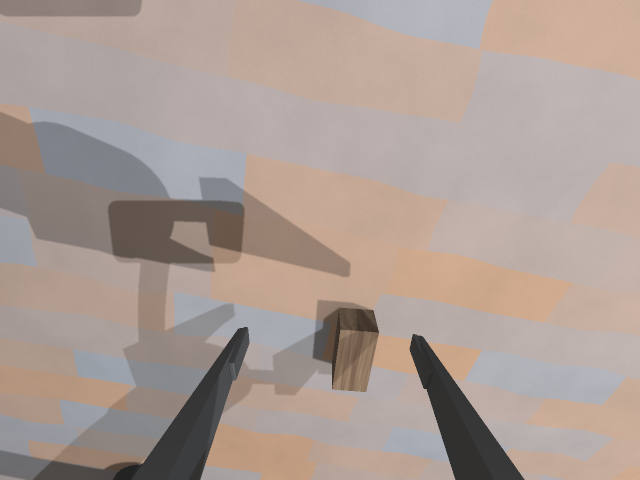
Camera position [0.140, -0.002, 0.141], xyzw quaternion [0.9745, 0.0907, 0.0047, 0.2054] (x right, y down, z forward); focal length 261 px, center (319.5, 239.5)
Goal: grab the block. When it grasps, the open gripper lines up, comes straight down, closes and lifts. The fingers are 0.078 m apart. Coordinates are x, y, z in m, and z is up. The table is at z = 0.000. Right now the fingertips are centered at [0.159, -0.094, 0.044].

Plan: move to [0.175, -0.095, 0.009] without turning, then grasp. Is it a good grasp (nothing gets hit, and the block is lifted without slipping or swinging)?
No.

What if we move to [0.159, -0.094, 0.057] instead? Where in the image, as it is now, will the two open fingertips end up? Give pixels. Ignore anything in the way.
[241, 355] and [419, 363]

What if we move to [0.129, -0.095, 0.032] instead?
[199, 309] and [348, 315]

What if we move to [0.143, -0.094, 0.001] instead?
[243, 280] and [366, 285]

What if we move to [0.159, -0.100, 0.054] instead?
[242, 361] and [412, 368]

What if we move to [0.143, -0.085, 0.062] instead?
[199, 344] and [392, 353]
